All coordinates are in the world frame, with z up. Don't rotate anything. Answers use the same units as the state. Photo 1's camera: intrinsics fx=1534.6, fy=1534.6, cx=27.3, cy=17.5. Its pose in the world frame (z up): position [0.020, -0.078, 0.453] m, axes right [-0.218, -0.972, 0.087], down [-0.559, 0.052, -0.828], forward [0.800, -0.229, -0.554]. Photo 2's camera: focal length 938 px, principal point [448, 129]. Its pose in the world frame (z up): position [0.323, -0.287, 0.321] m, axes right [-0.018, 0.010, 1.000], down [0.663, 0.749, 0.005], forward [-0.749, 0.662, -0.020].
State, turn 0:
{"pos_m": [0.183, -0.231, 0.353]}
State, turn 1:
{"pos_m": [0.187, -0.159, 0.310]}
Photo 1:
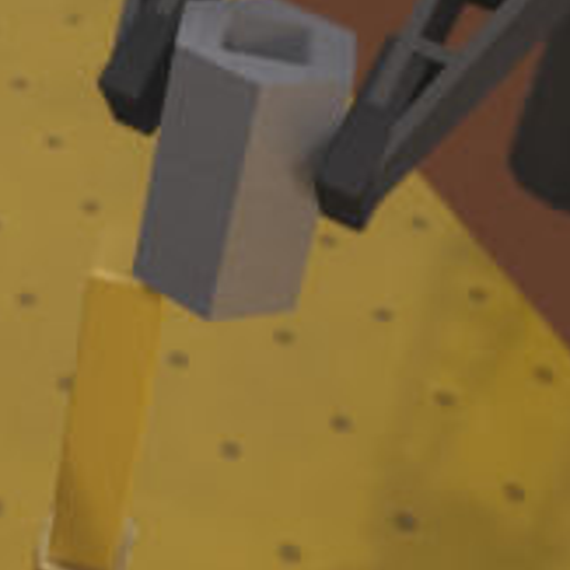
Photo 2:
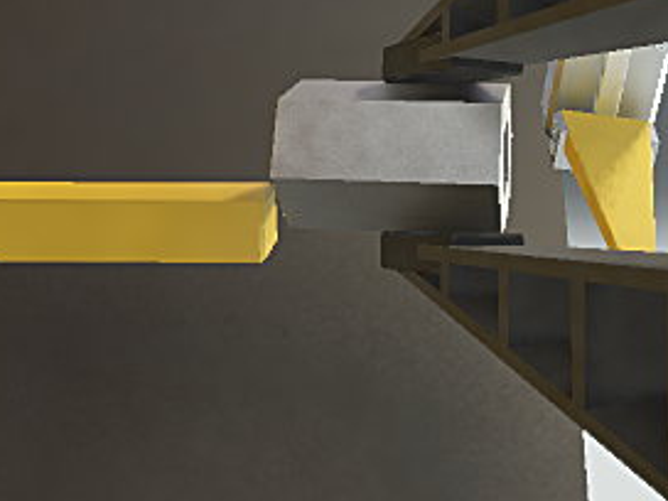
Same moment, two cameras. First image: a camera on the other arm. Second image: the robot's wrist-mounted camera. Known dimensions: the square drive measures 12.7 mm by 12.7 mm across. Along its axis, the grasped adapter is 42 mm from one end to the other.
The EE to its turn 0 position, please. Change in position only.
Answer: [-0.004, -0.072, 0.043]
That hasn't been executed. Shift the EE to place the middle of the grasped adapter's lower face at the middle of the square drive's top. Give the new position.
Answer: [0.196, -0.149, 0.306]
